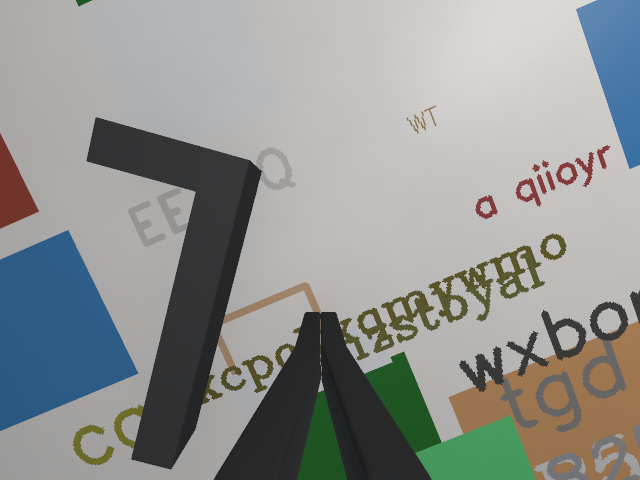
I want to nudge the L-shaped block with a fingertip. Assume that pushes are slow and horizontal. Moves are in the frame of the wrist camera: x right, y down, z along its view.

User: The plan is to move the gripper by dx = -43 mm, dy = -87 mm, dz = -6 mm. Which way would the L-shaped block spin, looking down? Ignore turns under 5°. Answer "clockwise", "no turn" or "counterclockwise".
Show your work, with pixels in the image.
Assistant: The push goes from (320, 327) to (226, 140).
In the image, it goes mostly up.
The center of mass is at (191, 272).
The push's line passes right of the center of mass.
Pushing up, right of the center of mass, turns it counterclockwise.
Answer: counterclockwise

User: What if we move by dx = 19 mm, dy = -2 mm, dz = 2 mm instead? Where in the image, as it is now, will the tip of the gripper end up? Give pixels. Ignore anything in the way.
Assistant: (359, 321)

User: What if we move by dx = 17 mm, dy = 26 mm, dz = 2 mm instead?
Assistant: (354, 378)

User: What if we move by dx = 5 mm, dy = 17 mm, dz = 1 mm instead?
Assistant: (331, 362)
